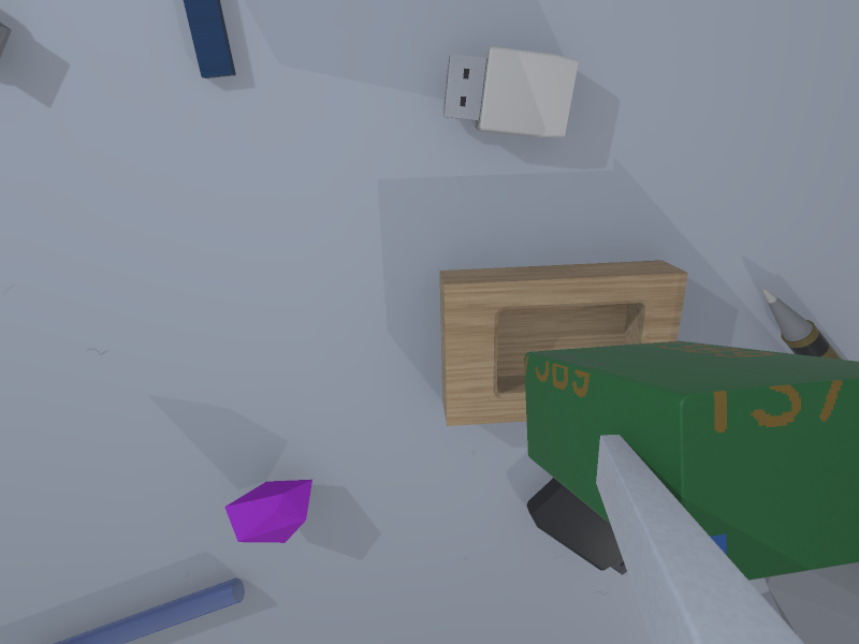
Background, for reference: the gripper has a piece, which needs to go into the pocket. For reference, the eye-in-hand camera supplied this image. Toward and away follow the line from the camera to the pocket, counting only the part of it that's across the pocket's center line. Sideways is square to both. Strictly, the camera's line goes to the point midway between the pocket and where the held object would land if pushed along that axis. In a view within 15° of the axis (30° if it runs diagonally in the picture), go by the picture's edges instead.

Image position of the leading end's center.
[607, 399]

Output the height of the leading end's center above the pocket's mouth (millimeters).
26.6 mm

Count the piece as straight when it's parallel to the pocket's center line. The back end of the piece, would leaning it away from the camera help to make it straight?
Yes

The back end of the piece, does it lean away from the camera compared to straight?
No

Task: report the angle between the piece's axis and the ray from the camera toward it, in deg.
31°

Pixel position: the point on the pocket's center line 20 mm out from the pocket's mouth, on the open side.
[597, 383]

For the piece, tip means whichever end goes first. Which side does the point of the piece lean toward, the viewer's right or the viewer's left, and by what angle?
The viewer's left, 16°

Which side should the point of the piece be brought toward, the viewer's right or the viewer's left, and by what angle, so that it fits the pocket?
The viewer's right, 16°

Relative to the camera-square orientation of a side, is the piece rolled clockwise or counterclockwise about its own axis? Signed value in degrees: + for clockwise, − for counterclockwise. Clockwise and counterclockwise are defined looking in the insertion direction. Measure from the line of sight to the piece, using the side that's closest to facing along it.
-23

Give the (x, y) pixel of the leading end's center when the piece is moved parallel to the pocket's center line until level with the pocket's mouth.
[571, 352]

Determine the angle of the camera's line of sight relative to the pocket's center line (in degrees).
30°

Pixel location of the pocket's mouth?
[571, 351]

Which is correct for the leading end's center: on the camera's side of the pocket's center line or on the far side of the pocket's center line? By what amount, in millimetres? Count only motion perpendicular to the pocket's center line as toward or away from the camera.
far side, 0.4 mm

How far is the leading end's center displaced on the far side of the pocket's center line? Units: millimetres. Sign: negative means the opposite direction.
0.4

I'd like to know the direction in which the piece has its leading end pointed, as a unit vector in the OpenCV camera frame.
[-0.17, -0.06, 0.98]

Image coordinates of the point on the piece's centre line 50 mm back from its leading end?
[793, 466]
